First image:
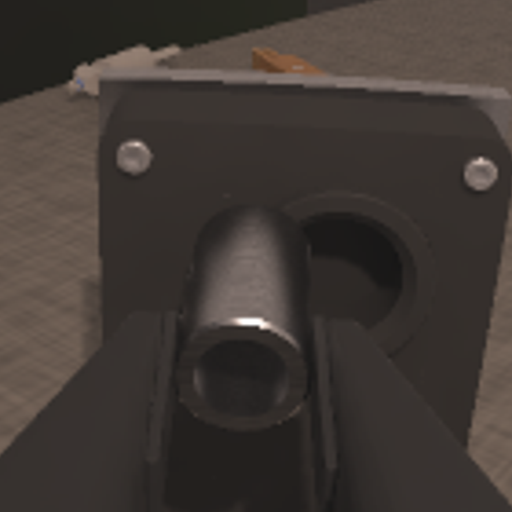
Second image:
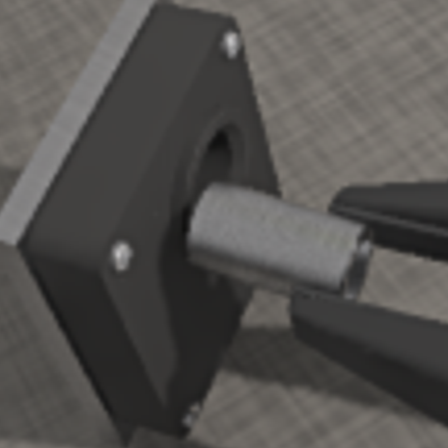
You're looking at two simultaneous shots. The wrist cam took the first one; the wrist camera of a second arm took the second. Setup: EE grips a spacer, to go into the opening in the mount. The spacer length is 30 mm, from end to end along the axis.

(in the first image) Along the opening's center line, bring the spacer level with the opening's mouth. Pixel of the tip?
[252, 242]
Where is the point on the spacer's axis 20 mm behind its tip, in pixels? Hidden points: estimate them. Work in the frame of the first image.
[245, 332]
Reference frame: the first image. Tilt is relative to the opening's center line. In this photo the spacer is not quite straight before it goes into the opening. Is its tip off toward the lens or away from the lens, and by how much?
Toward the lens, 3°
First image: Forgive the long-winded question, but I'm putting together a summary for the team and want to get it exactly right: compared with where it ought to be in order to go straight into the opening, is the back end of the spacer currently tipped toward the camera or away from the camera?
Away
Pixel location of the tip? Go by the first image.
[252, 256]
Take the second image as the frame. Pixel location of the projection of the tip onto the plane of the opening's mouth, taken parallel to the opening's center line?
[185, 217]
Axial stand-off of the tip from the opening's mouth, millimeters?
5 mm
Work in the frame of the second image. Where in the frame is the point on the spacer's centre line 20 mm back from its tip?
[306, 254]
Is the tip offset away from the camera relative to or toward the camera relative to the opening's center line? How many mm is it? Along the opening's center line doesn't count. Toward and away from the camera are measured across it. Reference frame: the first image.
8 mm toward
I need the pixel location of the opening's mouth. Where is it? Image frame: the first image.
[336, 286]
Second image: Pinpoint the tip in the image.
[208, 223]
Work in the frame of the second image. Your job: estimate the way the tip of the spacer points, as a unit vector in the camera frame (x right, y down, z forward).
[-0.93, -0.23, 0.28]
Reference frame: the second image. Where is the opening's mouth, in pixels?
[218, 184]
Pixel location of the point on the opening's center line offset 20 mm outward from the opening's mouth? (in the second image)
[313, 207]
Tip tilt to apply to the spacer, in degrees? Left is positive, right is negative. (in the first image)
+2°
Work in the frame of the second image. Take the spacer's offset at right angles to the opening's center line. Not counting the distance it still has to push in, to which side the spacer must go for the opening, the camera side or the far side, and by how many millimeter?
To the far side, 12 mm.
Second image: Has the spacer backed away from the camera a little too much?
No
